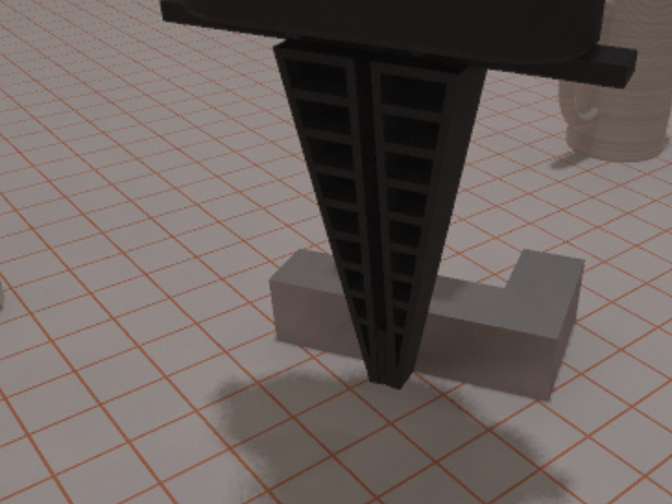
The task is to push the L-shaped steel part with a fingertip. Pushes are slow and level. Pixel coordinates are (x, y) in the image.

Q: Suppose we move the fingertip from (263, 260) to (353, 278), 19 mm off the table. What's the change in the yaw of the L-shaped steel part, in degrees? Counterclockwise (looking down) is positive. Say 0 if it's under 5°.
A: 0
